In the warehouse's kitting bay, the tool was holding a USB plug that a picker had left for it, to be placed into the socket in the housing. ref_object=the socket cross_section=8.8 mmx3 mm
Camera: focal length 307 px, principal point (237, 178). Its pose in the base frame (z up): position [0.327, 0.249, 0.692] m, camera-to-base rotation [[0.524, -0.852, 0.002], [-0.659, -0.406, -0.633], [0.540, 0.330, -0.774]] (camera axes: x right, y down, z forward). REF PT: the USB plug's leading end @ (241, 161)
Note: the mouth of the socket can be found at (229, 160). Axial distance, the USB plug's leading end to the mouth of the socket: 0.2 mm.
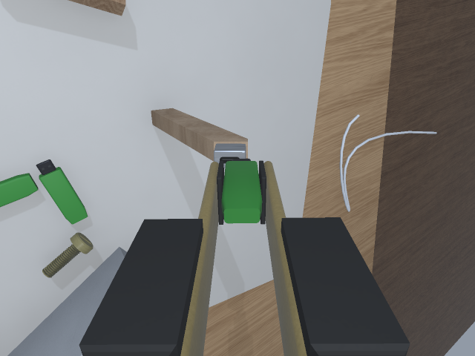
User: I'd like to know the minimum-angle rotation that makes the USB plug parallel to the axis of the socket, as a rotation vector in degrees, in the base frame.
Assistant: [-1, 1, -1]
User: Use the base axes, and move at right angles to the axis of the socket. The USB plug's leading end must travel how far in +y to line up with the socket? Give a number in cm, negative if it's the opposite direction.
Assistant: +0.3
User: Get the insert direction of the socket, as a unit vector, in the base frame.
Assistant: [0.35, -0.43, -0.83]
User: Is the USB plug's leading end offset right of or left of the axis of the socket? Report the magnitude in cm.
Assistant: Right, 0.5 cm
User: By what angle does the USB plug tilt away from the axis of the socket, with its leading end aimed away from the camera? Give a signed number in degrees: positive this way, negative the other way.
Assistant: -2
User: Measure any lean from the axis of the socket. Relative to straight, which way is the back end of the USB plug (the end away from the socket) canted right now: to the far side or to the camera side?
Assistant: Far side
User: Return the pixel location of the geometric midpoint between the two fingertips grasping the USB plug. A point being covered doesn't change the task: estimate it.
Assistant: (241, 182)
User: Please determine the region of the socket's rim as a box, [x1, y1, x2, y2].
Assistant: [219, 156, 239, 163]
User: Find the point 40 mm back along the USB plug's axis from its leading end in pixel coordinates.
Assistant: (241, 208)
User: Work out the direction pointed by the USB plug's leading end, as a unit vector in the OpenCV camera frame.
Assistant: [0.01, -0.42, 0.91]
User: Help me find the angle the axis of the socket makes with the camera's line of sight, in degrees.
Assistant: 20 degrees
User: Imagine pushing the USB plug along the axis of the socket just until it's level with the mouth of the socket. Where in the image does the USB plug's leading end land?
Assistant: (241, 160)
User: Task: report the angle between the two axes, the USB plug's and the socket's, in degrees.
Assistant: 2 degrees
